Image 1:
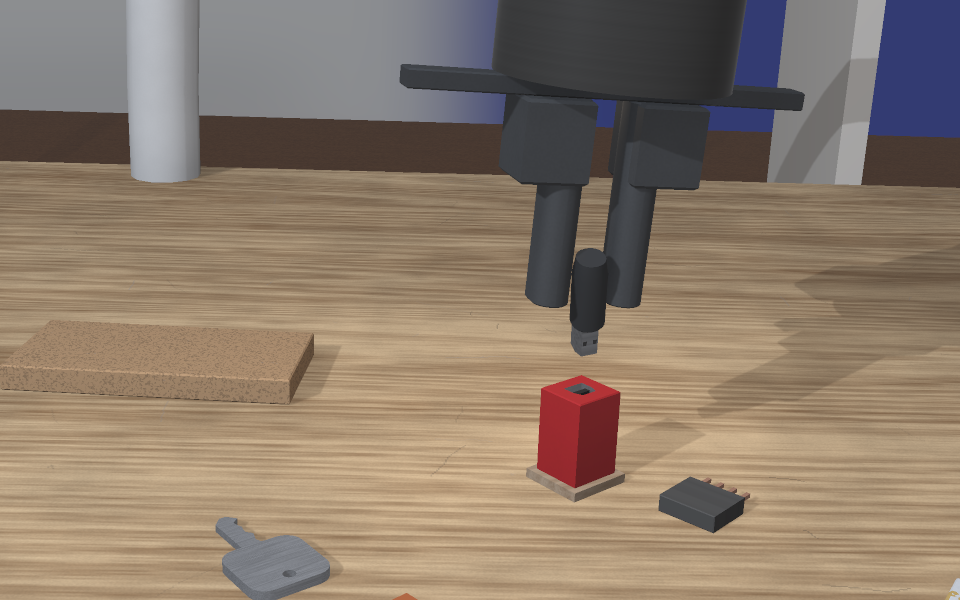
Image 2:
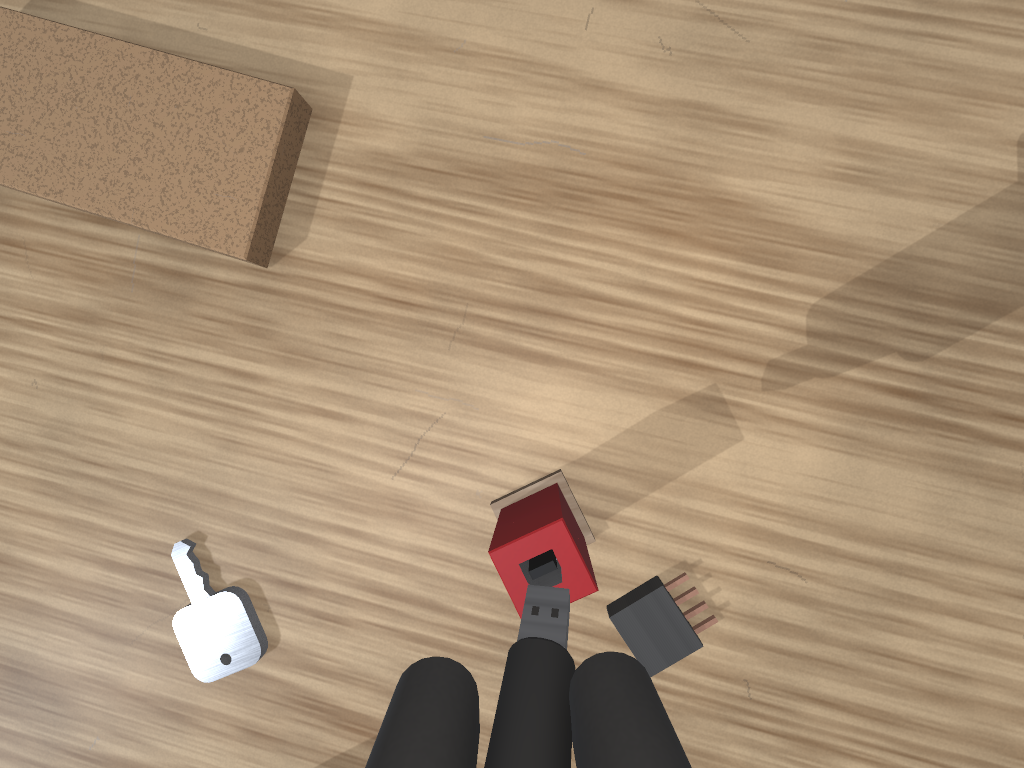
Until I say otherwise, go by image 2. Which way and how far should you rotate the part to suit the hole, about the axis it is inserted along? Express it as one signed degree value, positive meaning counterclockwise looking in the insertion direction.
+25°
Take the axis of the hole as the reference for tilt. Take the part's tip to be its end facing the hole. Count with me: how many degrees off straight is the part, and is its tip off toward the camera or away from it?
20 degrees, toward the camera.
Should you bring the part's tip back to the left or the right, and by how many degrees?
The left, 8°
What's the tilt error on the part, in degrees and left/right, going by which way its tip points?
8° right
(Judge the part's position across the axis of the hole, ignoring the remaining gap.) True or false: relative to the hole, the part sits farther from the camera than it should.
False
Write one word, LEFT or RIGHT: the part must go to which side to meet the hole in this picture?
LEFT
